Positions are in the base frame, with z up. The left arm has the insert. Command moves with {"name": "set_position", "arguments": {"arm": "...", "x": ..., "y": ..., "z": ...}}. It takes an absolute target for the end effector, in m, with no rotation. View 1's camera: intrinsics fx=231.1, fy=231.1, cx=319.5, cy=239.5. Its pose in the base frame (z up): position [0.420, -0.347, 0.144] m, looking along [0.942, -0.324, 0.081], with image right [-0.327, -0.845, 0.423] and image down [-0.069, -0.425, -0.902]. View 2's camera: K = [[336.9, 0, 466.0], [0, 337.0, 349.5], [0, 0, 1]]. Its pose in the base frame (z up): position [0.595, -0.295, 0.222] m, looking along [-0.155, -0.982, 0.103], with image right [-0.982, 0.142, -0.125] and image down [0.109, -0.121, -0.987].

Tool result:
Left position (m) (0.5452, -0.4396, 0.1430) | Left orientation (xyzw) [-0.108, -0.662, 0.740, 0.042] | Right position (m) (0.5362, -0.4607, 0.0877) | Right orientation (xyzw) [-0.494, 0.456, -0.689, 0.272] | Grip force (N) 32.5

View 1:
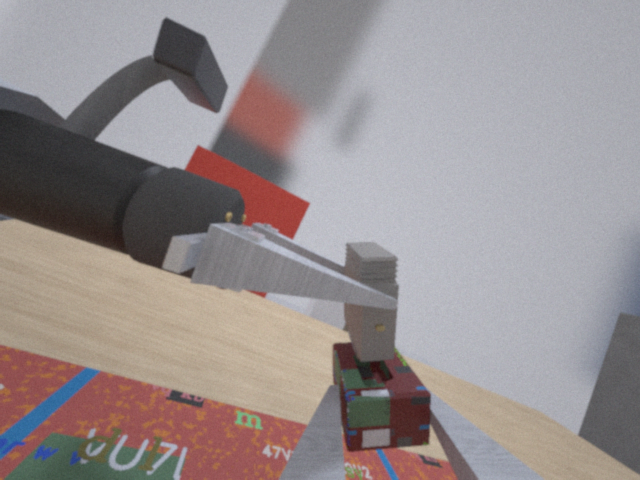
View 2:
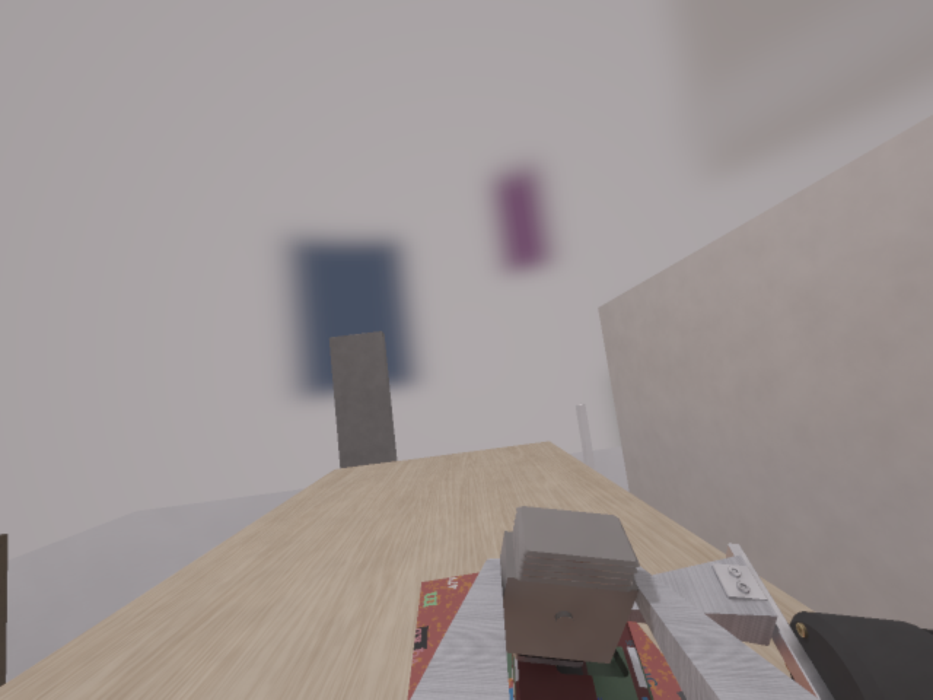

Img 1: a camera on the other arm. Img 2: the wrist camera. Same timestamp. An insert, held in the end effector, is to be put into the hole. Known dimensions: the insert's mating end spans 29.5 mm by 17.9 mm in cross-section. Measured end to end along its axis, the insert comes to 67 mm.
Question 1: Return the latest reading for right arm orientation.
[-0.494, 0.456, -0.689, 0.272]
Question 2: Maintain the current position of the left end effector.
{"name": "set_position", "arguments": {"arm": "left", "x": 0.5452, "y": -0.4396, "z": 0.1430}}
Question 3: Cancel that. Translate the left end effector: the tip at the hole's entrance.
{"name": "set_position", "arguments": {"arm": "left", "x": 0.5269, "y": -0.4372, "z": 0.1368}}
